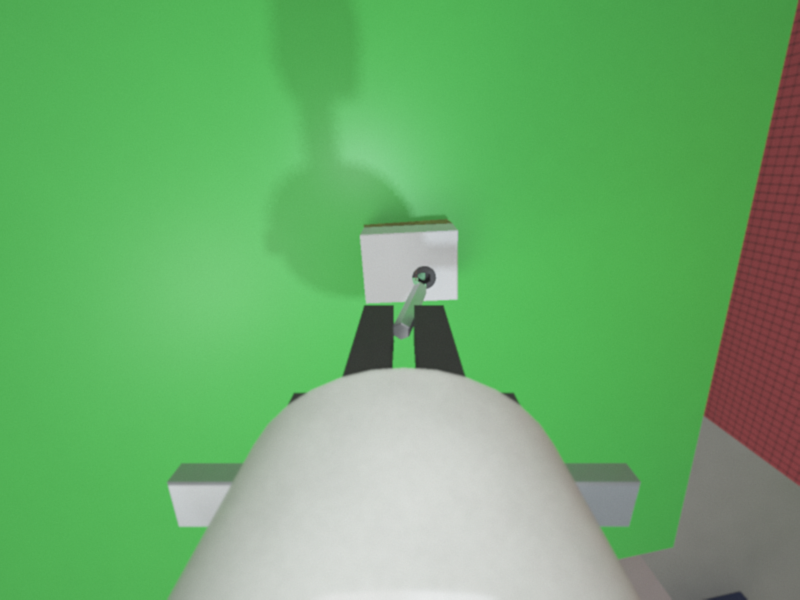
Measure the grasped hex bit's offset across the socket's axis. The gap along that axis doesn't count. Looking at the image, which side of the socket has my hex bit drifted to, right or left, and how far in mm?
Left, 3 mm
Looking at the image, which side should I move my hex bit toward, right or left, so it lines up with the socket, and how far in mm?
Right, 3 mm
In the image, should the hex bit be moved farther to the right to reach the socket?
Yes
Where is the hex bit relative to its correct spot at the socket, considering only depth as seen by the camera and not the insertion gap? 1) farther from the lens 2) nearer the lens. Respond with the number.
2
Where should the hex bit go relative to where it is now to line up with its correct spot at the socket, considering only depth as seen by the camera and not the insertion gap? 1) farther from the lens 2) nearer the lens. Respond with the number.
1
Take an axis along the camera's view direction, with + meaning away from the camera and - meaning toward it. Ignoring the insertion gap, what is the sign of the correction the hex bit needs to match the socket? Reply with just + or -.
+
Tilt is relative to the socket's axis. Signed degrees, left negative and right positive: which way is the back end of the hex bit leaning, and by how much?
-11°
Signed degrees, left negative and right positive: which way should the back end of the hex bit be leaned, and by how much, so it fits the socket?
+11°
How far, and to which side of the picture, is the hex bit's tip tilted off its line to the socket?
11° to the right
